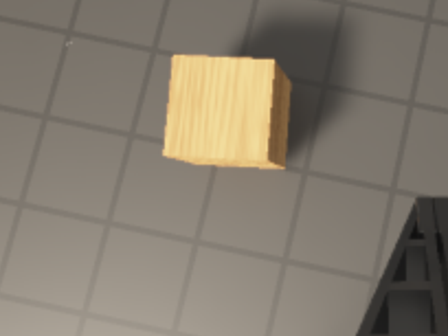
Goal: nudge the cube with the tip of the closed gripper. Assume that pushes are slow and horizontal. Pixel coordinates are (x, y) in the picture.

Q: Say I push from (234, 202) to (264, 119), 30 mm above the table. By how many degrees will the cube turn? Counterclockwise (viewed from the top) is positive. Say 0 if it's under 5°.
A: 33
